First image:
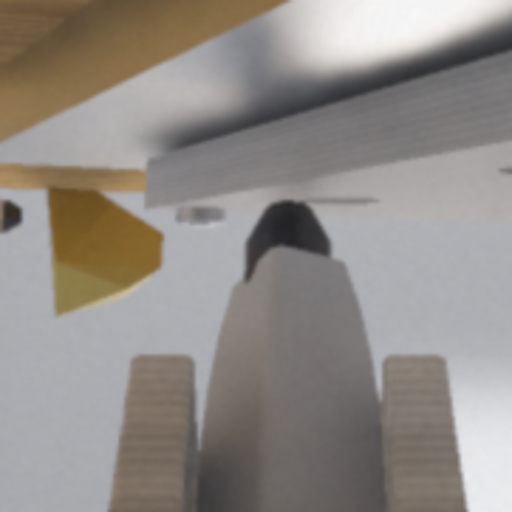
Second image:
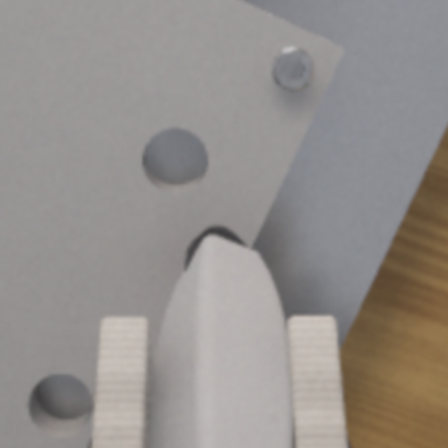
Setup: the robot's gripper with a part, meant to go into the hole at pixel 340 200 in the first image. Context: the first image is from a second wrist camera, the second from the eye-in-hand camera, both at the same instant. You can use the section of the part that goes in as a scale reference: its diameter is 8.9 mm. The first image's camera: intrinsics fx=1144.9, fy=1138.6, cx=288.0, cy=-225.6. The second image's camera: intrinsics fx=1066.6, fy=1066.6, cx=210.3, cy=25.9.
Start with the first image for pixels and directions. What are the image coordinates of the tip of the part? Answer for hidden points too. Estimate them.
(288, 213)

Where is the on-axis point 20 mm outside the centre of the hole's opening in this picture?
(343, 402)

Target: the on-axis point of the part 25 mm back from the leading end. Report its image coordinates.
(288, 484)

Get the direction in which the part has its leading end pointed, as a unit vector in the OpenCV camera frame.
[0.00, -0.65, 0.76]

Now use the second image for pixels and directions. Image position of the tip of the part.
(217, 240)

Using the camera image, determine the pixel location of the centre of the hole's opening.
(175, 160)

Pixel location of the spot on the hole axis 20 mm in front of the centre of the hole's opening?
(169, 189)

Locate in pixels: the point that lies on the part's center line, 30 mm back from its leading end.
(218, 408)

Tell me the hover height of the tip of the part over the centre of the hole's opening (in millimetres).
2.0 mm

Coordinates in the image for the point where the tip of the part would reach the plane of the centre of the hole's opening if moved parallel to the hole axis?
(217, 237)

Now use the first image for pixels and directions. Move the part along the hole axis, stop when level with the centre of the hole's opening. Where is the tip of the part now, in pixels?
(288, 192)

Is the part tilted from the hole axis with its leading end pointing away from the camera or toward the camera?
away

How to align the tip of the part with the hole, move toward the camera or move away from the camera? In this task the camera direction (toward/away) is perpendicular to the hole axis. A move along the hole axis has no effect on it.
away

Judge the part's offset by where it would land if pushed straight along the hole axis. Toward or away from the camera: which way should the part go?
Away from the camera

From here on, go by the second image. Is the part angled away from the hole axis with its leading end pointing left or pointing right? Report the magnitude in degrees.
left, 0.1°

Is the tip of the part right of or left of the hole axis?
right

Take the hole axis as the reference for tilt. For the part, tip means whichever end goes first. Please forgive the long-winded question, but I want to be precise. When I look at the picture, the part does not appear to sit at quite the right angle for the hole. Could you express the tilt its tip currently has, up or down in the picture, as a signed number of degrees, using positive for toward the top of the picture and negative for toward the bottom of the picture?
+24.6°

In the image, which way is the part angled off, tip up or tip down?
Tip up
